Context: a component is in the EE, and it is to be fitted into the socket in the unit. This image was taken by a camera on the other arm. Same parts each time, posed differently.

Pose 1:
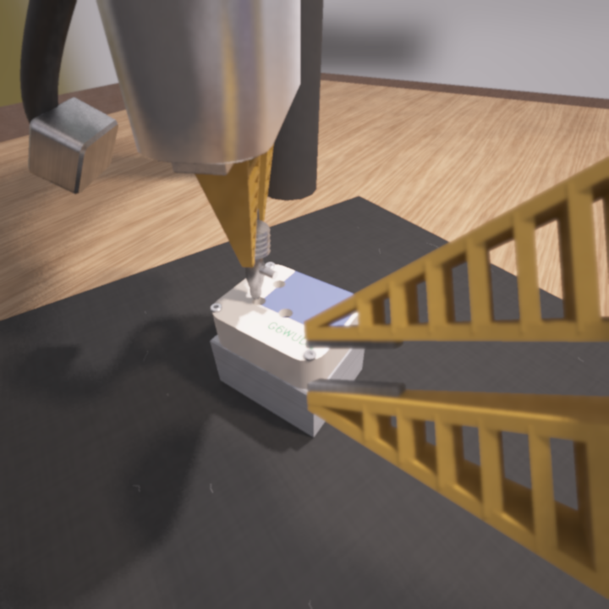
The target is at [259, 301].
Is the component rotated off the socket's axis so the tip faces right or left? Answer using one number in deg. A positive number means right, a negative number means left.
-4

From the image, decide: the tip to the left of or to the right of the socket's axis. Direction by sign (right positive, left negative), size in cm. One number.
-0.2

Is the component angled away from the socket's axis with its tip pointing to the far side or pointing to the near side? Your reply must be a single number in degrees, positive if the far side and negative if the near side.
2

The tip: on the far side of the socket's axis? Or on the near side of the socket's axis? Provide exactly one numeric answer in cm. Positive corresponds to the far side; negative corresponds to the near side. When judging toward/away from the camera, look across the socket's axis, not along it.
0.1

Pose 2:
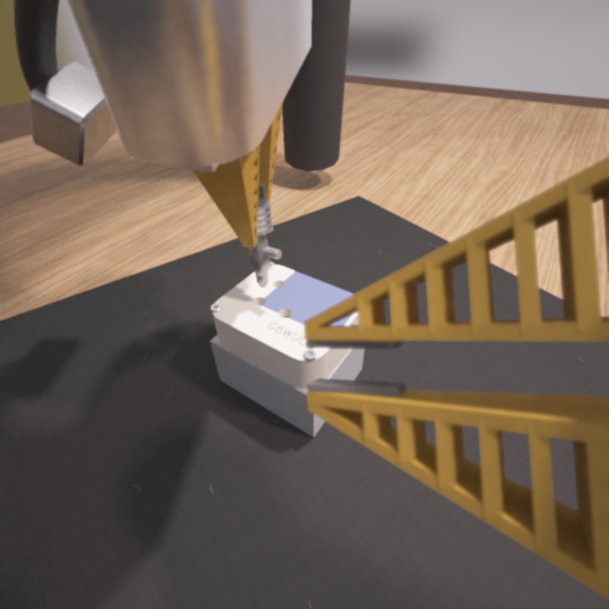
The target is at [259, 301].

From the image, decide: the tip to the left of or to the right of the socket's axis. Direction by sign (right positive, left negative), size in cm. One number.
0.4

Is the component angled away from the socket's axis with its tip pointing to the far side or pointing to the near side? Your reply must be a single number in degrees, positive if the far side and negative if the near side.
-9

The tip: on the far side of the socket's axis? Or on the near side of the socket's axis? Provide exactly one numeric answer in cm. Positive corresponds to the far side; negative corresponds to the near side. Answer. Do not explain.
-0.2

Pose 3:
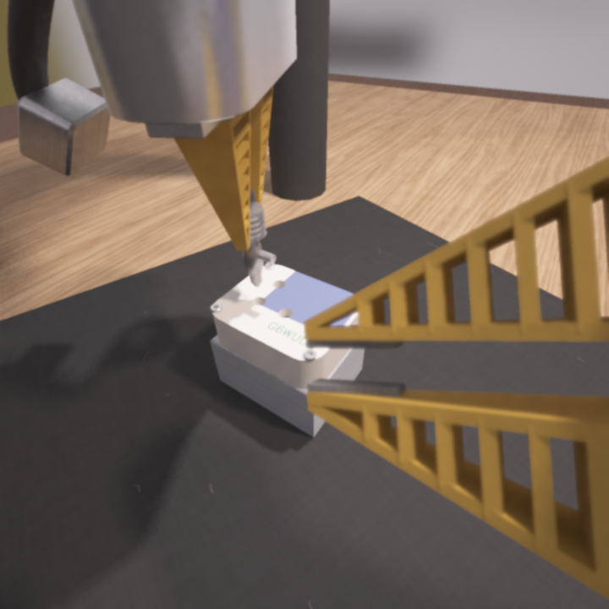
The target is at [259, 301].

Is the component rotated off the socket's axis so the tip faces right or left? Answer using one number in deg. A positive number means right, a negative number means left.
0

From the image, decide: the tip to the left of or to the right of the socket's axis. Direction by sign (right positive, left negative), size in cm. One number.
0.0

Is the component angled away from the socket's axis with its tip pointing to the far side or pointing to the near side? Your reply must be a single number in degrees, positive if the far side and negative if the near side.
0

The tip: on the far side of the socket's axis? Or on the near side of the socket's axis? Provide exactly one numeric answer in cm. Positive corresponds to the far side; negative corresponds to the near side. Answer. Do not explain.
0.0

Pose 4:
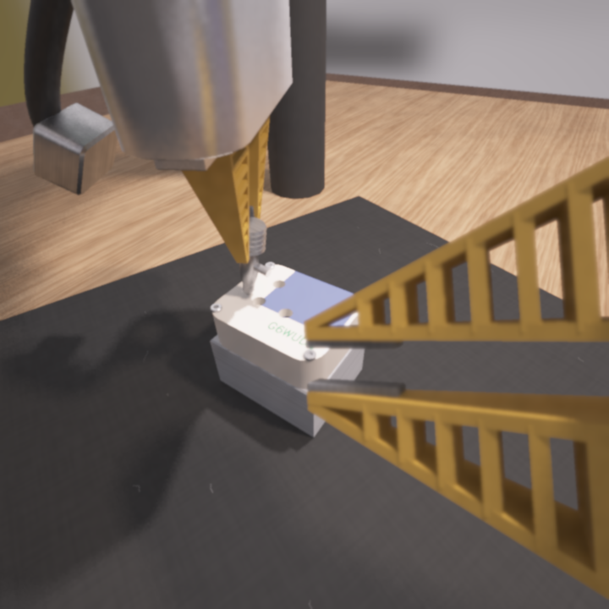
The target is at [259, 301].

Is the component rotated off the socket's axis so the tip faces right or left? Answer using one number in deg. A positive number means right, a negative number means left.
-8

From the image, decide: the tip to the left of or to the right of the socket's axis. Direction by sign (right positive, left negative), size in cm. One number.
-0.6

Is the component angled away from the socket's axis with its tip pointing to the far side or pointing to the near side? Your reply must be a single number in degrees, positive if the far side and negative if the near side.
3

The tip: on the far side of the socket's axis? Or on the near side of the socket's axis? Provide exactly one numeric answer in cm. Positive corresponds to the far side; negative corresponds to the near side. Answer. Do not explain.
0.8

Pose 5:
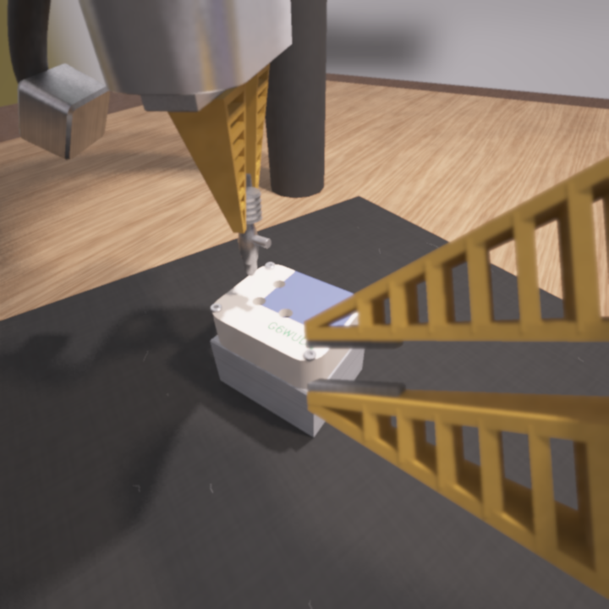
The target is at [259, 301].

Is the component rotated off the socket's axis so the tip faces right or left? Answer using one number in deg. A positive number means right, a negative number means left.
-3

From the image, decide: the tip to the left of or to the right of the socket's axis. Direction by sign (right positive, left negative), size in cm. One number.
-0.2

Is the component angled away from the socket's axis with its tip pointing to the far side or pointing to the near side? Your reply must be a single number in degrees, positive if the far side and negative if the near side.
-6

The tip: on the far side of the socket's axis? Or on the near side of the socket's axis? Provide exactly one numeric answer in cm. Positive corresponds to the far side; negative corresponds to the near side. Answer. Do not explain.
0.4

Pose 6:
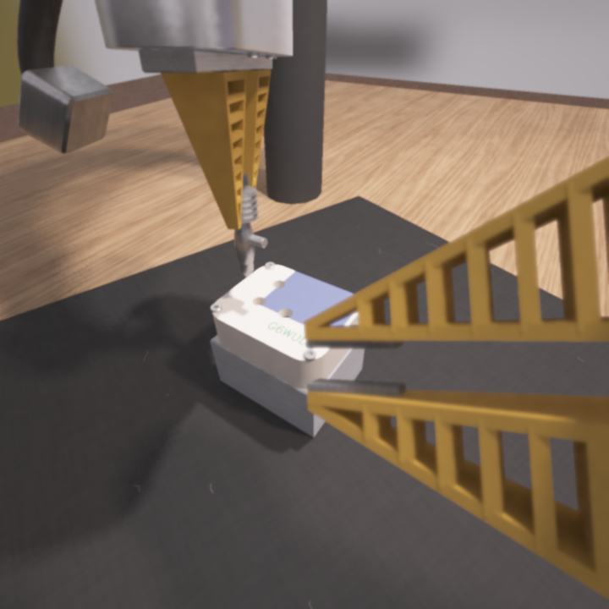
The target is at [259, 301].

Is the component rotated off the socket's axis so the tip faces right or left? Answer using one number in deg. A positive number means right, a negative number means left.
-3

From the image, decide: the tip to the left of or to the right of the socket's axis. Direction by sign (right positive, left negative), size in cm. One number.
-0.5

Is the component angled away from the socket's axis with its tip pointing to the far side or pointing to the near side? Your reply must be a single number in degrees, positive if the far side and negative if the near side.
-7

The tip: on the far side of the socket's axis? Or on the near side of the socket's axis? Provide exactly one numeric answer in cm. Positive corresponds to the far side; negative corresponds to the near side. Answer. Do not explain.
0.1

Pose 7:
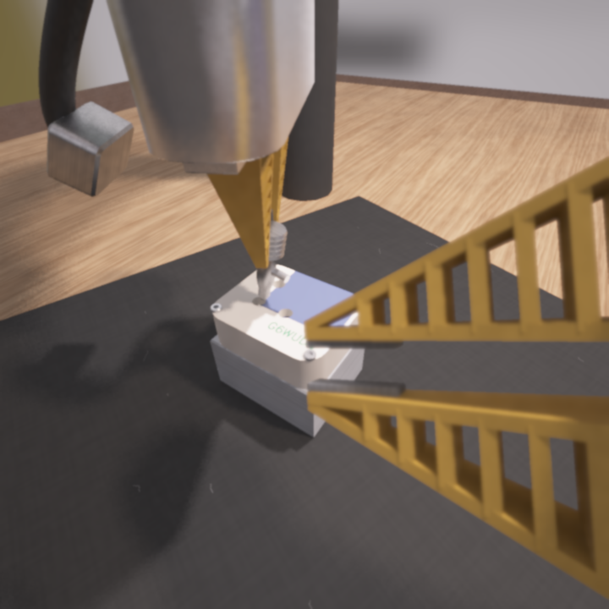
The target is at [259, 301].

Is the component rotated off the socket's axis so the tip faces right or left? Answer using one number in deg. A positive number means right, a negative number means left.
-9

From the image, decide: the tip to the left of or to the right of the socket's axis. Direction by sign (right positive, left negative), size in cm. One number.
0.3

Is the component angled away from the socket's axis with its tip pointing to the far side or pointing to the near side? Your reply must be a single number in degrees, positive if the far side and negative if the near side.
3

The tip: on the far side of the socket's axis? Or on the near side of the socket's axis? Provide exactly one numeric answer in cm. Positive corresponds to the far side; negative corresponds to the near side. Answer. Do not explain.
-0.1
